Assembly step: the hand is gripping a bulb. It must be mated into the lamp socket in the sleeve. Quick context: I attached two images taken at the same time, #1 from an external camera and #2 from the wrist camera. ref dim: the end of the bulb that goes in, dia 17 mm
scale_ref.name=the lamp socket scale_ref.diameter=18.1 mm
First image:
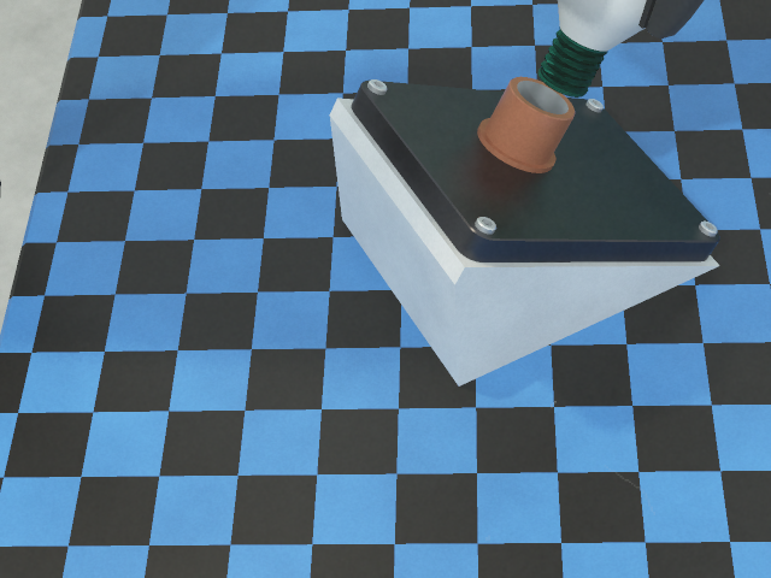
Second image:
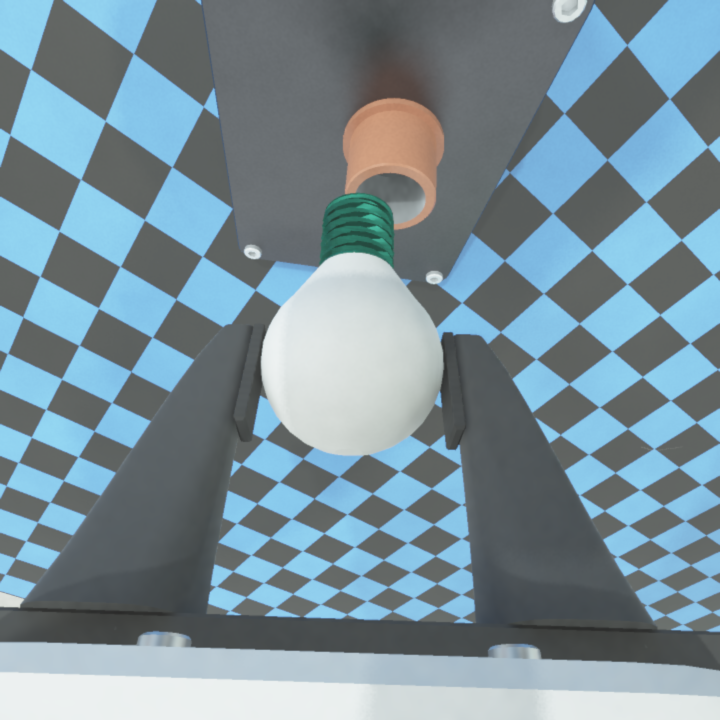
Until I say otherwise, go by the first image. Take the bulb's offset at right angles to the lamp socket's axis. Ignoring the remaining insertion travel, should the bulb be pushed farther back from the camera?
Yes.
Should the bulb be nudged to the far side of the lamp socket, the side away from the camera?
Yes
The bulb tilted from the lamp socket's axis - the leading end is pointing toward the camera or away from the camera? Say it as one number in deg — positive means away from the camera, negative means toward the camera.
-1
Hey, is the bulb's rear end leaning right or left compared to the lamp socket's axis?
Left
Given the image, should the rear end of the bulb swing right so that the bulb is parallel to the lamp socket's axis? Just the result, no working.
Yes
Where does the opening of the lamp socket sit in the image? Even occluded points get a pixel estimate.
[542, 97]
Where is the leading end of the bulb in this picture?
[561, 83]
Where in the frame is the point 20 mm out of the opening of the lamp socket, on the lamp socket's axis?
[571, 44]
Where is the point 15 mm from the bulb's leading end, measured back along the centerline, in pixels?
[582, 41]
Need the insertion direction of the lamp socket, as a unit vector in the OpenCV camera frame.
[-0.39, 0.75, 0.53]
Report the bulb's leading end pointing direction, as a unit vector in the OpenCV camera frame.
[-0.37, 0.77, 0.52]
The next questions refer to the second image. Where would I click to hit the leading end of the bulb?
[358, 216]
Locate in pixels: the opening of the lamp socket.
[390, 200]
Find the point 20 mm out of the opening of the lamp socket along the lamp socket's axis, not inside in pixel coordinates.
[386, 264]
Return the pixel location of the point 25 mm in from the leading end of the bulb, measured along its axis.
[354, 307]
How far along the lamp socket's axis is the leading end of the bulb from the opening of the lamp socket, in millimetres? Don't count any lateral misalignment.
10.6 mm
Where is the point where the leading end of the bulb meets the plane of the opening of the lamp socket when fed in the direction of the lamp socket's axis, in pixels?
[361, 182]
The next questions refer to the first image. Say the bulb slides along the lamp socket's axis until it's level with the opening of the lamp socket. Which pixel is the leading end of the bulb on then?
[545, 111]
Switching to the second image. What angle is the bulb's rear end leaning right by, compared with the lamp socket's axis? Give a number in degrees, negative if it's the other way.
2
